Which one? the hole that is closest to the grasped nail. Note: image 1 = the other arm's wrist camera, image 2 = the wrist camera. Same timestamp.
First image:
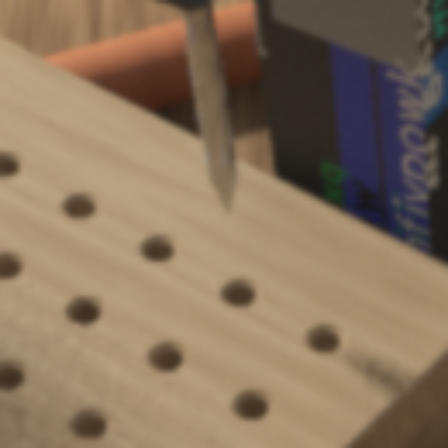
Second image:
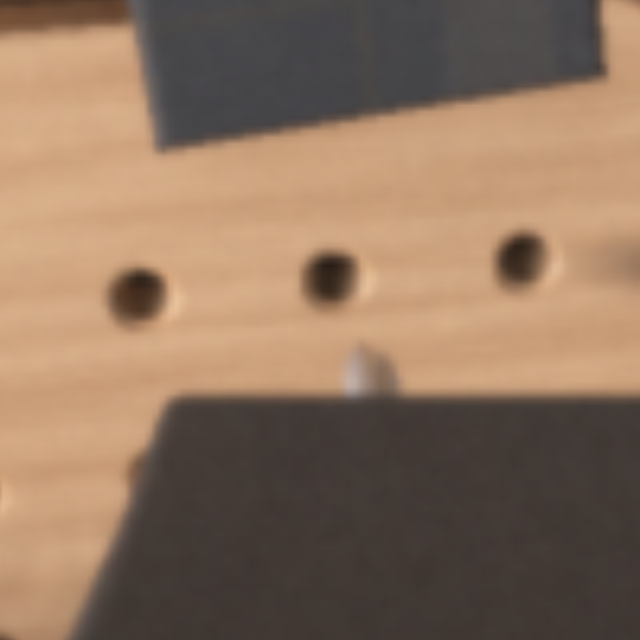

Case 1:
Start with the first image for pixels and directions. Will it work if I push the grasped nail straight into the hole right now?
Yes. It's lined up and straight, so slide it straight in.
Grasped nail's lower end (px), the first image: [228, 210]
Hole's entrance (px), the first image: [240, 292]
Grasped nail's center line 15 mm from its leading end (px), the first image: [209, 88]
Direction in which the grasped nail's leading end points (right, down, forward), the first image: [0.03, 0.58, 0.81]
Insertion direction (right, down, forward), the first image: [0.03, 0.57, 0.82]
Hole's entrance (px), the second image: [337, 280]
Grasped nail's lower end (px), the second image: [359, 346]
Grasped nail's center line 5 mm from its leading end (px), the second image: [370, 378]
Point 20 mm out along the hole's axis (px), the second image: [379, 404]
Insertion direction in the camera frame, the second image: [-0.14, -0.45, 0.88]
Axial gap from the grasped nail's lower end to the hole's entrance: 11.3 mm
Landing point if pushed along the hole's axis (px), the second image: [337, 280]
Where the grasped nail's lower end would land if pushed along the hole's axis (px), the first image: [240, 292]

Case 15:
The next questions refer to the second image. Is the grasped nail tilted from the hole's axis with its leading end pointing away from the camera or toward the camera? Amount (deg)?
0 degrees
